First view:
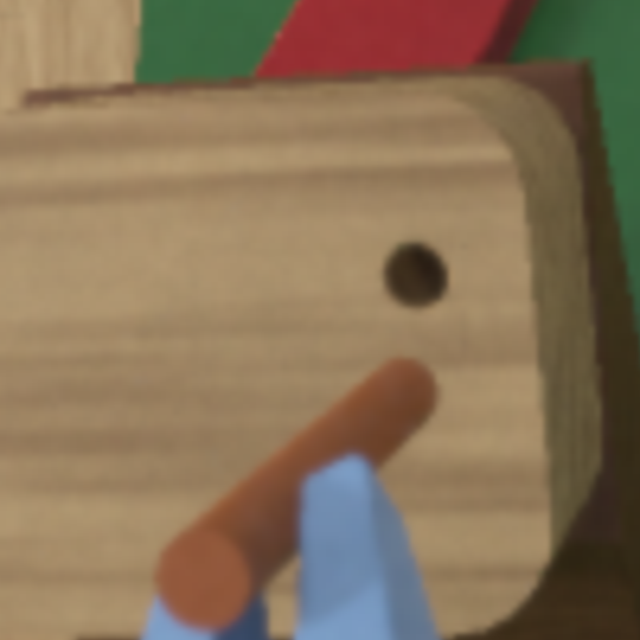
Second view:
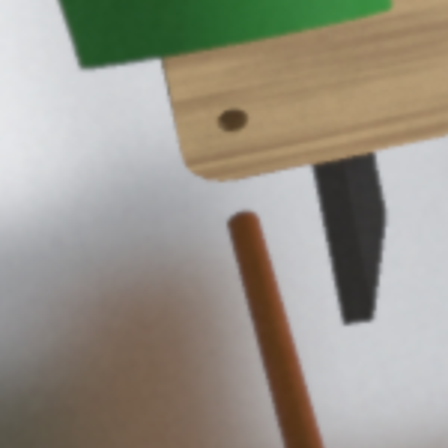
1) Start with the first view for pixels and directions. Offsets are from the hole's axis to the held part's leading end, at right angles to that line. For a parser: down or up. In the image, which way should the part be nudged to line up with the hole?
up
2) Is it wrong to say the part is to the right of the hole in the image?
No
